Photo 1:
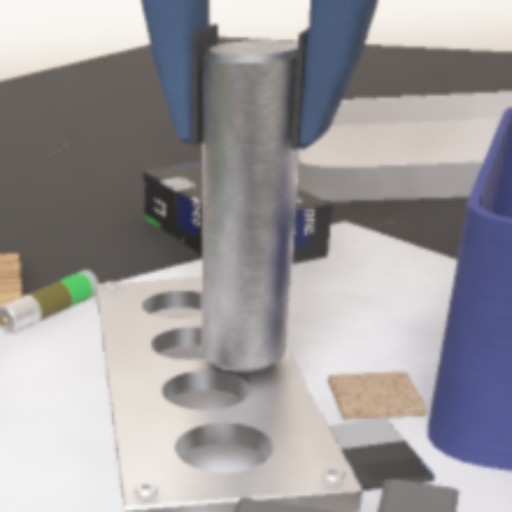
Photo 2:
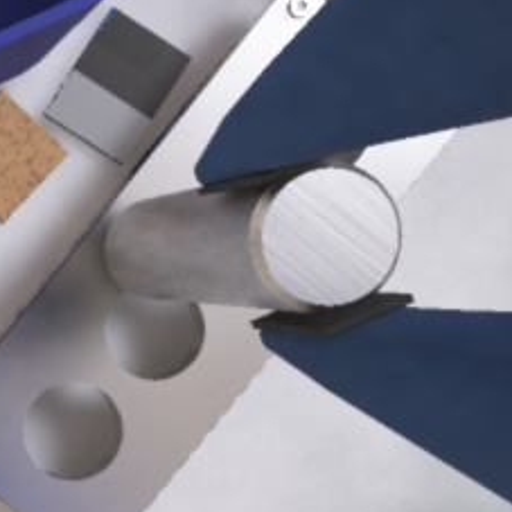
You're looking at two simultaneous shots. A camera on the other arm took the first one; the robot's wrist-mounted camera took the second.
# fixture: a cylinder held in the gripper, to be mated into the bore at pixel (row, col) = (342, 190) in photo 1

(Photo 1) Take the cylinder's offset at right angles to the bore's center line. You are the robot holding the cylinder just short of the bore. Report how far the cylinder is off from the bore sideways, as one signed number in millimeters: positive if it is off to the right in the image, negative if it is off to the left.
+15.3 mm

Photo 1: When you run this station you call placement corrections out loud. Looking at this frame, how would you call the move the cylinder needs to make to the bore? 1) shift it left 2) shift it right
1

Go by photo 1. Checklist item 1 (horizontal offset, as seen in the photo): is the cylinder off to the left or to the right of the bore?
Right

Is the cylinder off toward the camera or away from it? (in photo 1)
toward
